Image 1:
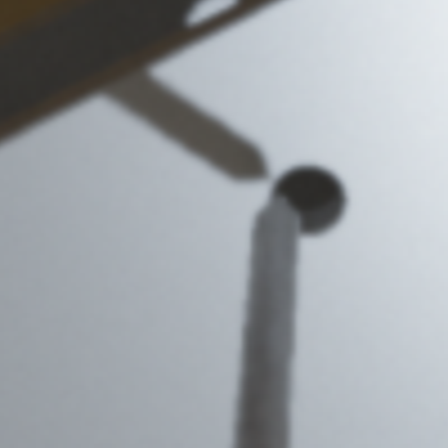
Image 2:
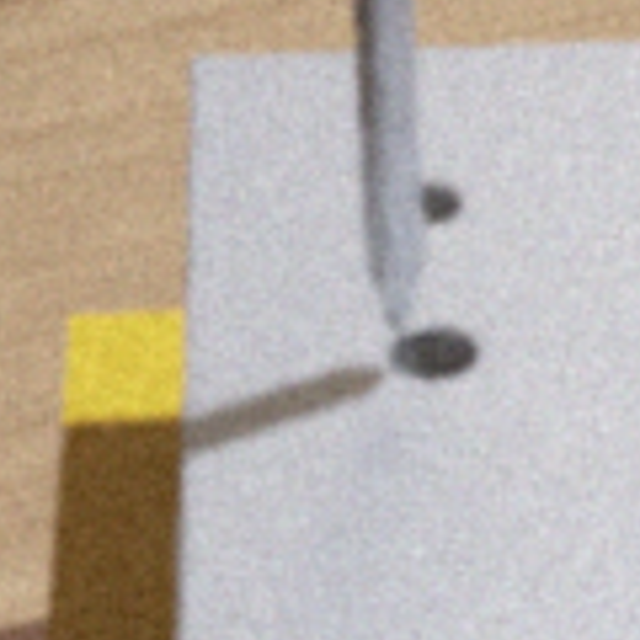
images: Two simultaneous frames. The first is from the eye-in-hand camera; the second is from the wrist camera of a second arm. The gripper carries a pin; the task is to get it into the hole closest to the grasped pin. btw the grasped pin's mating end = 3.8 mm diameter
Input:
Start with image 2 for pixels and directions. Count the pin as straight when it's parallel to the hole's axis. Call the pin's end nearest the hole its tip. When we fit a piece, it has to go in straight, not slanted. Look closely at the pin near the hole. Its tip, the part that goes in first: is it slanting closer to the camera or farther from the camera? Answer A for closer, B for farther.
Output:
B
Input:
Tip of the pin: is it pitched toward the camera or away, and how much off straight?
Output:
Away, 2°
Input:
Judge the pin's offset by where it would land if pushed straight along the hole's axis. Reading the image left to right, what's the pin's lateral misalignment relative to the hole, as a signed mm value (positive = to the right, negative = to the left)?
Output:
-2 mm
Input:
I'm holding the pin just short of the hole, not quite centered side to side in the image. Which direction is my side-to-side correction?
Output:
Rightward.
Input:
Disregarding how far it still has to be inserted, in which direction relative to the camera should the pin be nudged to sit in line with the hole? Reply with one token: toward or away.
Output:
away
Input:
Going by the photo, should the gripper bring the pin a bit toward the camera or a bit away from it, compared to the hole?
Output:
A bit away from the camera, 2 mm.
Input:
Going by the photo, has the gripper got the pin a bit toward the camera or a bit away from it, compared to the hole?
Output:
A bit toward the camera, 2 mm.
